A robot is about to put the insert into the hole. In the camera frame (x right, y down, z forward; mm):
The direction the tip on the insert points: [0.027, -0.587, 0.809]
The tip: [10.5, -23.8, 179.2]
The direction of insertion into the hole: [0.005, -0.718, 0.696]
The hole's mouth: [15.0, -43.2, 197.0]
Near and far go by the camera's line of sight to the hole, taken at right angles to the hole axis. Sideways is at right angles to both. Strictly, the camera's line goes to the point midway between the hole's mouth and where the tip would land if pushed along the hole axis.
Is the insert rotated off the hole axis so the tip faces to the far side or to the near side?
Far side

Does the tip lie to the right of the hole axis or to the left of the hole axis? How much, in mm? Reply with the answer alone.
Left, 4.4 mm

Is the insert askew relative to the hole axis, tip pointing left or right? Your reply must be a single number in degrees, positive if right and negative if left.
0

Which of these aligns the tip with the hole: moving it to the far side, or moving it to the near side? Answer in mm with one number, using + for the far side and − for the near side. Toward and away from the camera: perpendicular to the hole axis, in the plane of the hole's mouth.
-0.2
